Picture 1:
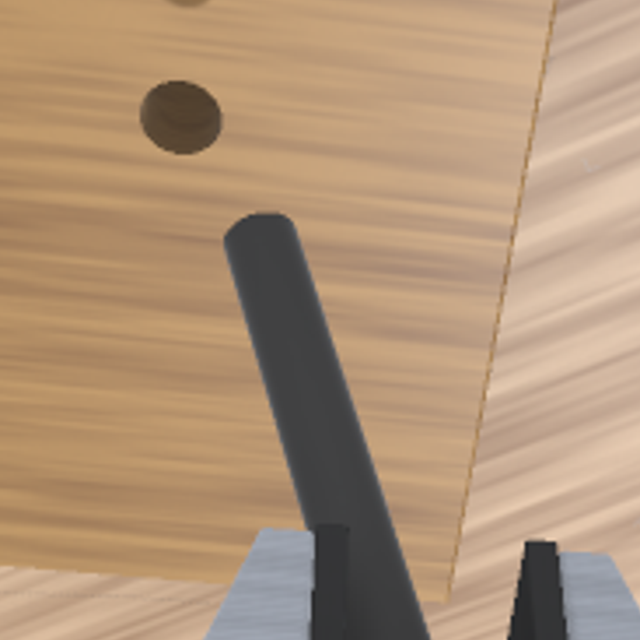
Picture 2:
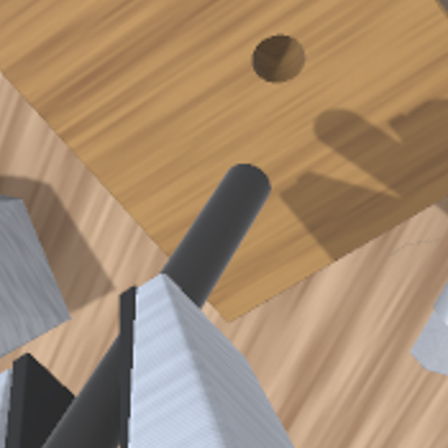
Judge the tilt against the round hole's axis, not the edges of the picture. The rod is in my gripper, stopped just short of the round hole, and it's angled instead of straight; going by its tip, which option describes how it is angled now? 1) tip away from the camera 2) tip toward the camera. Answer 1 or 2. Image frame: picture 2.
1

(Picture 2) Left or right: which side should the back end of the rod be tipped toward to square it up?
Right

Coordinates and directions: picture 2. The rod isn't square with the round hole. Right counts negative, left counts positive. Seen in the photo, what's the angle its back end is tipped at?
22°

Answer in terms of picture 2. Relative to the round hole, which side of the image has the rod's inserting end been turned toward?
Right

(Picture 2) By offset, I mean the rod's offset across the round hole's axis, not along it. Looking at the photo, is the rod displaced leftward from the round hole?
Yes

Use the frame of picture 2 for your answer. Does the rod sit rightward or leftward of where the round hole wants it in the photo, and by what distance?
Leftward, 7 mm

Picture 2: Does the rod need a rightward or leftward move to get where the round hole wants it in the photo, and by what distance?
Rightward, 7 mm

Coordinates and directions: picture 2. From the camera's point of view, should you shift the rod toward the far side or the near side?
The near side

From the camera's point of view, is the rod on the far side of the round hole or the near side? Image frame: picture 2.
The far side
